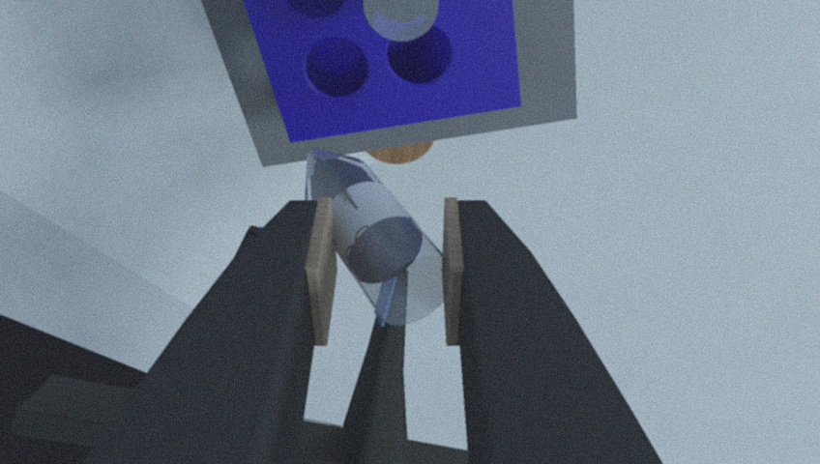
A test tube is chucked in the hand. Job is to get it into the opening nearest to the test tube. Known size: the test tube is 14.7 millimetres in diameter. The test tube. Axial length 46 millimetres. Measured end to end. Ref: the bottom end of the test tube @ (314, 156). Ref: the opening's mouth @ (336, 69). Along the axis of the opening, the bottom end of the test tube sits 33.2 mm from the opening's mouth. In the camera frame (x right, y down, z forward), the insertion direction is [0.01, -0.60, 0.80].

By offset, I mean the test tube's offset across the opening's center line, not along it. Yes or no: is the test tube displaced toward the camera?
No
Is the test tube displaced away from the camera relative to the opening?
Yes
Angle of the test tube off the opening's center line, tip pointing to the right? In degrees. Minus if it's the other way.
-27.8
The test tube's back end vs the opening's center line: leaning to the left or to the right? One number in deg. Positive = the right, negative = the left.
27.8
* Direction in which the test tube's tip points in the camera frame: [-0.47, -0.57, 0.68]
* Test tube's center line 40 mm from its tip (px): (400, 270)
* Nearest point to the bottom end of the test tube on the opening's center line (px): (320, 133)
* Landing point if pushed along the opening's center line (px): (331, 89)
